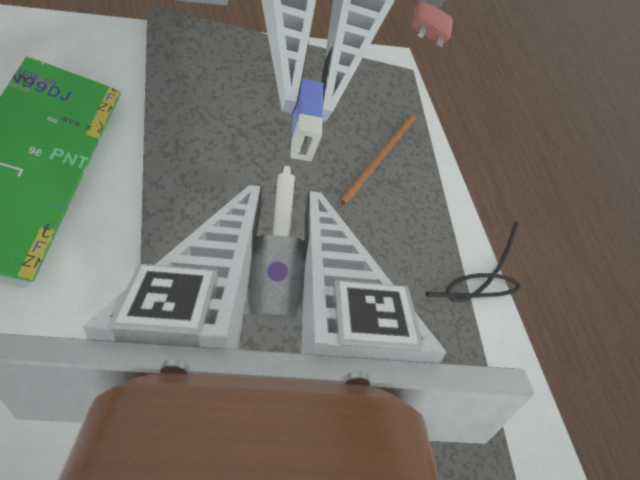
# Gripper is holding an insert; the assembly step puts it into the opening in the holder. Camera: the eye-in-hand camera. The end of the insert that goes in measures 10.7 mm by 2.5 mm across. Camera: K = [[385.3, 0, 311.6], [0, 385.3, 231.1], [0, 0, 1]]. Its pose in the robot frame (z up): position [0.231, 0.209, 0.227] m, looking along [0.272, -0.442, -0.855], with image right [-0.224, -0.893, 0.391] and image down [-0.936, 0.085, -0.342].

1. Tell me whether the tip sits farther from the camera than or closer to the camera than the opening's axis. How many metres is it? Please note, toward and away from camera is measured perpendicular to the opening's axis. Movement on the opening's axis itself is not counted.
Farther, 0.007 m
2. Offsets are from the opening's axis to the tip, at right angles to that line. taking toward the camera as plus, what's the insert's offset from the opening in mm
-7 mm
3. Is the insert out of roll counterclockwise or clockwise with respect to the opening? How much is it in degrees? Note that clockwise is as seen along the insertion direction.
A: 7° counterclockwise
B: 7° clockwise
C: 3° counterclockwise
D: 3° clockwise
A
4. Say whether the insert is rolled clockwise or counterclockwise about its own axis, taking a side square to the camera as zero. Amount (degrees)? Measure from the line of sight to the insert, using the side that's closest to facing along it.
0°
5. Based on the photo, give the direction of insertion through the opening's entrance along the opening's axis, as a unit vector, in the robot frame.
[0.96, -0.29, -0.04]
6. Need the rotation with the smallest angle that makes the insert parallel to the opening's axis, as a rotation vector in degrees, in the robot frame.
[1, 2, 1]
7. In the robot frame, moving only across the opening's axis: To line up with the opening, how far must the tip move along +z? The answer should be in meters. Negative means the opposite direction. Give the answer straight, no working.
0.009
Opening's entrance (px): (305, 146)
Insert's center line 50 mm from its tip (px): (273, 309)
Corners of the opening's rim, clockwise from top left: (305, 136), (312, 137), (305, 156), (298, 154)
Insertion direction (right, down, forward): [0.03, -0.90, 0.42]
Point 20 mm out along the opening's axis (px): (303, 195)
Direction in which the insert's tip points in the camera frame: [0.05, -0.91, 0.40]
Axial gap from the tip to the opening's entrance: 0.006 m
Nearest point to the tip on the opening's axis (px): (304, 161)
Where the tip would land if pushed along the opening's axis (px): (287, 157)
